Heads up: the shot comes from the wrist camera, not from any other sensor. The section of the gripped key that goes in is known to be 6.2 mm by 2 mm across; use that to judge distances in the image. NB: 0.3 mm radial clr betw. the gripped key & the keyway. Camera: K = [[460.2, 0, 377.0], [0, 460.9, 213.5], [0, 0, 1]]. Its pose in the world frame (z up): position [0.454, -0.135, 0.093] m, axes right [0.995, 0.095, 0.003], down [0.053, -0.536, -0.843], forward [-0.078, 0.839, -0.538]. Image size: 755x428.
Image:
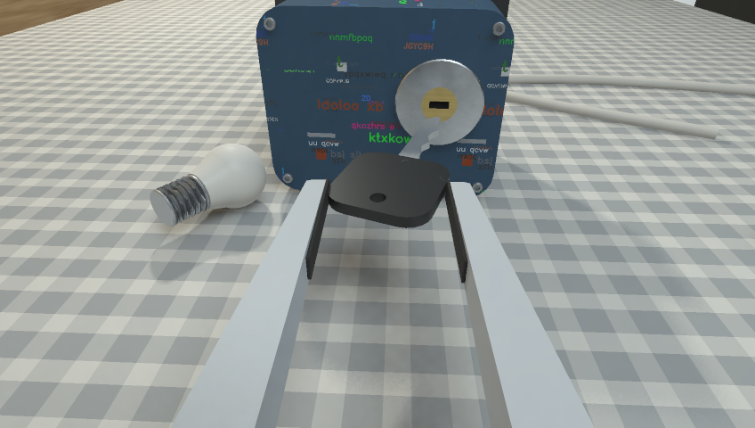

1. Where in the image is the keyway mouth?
[439, 105]

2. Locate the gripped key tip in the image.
[437, 120]

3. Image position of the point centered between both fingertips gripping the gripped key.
[387, 188]

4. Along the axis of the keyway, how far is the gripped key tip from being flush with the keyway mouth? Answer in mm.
12 mm

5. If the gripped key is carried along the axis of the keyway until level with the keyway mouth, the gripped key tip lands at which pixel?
[437, 107]

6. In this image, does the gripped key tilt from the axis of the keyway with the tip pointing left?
no

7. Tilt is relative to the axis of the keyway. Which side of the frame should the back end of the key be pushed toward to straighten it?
Right

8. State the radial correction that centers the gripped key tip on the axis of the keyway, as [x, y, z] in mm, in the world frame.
[0.6, 0.0, 0.7]

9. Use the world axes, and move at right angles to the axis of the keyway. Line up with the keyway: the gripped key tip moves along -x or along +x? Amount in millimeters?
1 mm +x

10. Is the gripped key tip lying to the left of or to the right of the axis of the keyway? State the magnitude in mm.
1 mm left

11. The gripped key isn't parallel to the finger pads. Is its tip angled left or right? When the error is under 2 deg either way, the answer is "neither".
right

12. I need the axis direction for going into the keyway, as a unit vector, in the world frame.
[0.00, 1.00, 0.00]

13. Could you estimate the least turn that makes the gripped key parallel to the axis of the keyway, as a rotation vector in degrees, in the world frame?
[-4, 0, 17]

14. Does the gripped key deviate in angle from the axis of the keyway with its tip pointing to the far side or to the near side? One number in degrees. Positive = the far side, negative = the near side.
-2

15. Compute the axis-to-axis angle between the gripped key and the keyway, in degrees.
18
